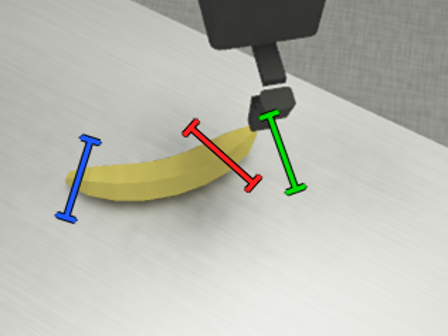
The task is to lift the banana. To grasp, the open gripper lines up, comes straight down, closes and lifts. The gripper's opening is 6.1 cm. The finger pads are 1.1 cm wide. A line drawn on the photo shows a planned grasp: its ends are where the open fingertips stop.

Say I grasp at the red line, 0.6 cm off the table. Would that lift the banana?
Yes
